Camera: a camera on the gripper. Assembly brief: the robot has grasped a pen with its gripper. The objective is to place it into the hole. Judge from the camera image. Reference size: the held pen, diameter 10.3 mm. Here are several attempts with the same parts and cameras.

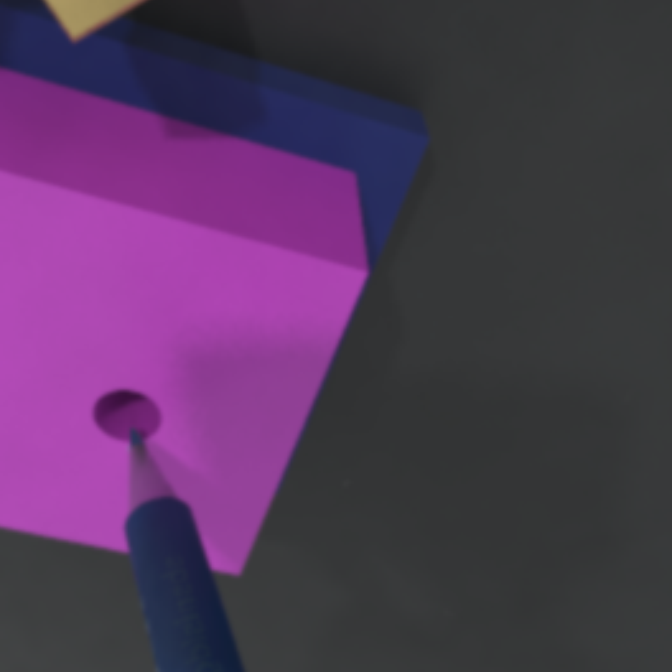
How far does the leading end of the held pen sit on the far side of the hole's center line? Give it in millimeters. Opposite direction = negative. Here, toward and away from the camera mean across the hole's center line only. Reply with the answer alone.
+2.5
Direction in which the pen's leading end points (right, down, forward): [-0.32, -0.55, 0.77]

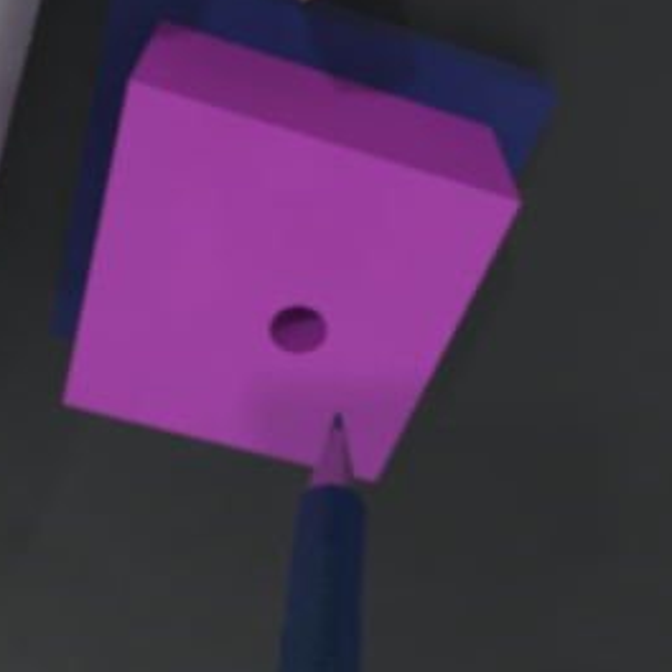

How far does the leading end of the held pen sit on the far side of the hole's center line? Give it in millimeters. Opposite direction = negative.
+0.2
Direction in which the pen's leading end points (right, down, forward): [0.09, -0.58, 0.81]
